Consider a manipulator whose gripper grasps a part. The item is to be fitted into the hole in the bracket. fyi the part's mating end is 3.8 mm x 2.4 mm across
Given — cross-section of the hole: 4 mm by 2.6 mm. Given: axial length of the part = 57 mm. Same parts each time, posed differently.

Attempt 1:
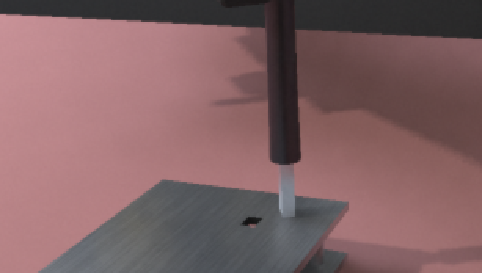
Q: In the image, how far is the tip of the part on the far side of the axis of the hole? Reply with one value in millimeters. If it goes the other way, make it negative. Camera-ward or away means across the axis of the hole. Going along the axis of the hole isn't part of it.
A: 2.9
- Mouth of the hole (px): [251, 221]
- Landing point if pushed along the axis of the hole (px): [287, 214]

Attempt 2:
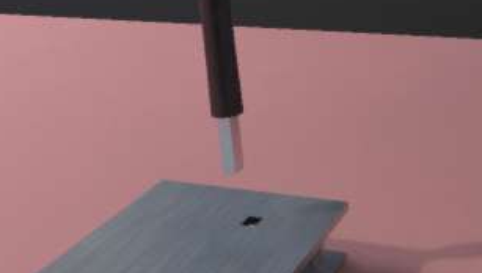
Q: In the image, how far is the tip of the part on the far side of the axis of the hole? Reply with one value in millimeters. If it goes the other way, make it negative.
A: 2.3
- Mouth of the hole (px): [251, 221]
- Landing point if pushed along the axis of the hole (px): [235, 216]
